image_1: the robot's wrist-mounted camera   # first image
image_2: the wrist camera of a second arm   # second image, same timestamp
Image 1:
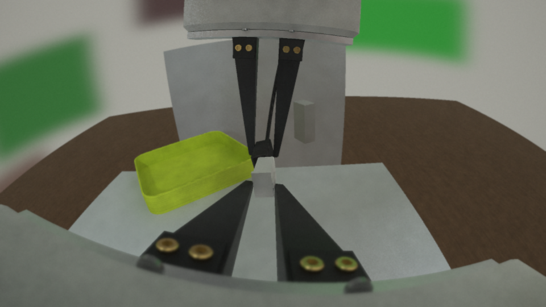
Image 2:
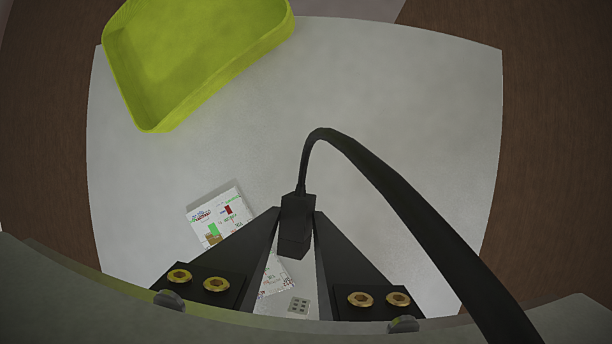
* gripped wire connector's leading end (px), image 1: [267, 167]
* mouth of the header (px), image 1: [261, 165]
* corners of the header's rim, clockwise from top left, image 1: [252, 158], [266, 155], [271, 172], [257, 175]
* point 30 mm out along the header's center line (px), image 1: [257, 185]
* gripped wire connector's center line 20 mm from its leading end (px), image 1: [263, 183]
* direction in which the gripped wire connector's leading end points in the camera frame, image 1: [0.10, -0.42, 0.90]
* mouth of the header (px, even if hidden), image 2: [293, 251]
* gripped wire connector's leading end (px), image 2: [299, 305]
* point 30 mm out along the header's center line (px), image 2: [289, 295]
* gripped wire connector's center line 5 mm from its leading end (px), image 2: [298, 312]
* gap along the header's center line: 26.9 mm
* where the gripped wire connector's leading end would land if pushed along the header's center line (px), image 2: [304, 263]
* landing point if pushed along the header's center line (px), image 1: [270, 150]

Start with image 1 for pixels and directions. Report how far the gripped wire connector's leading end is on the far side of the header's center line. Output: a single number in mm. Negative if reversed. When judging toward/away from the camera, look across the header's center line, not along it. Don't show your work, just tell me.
-14.1

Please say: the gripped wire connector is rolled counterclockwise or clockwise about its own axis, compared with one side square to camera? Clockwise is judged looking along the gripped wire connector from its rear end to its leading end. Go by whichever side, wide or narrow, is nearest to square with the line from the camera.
counterclockwise

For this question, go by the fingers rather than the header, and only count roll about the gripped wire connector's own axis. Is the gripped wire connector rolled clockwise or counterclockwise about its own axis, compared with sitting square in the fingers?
counterclockwise

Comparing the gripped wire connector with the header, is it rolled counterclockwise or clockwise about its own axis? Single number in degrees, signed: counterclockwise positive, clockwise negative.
-8

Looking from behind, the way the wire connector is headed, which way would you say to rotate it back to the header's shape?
Counterclockwise.

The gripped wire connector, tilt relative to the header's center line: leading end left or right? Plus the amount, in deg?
right, 2°

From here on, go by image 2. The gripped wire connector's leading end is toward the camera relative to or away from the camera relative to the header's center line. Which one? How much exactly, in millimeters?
toward, 13.2 mm

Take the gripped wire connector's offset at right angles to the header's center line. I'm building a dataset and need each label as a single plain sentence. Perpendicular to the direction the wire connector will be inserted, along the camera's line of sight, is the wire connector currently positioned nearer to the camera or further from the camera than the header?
It is positioned nearer to the camera.
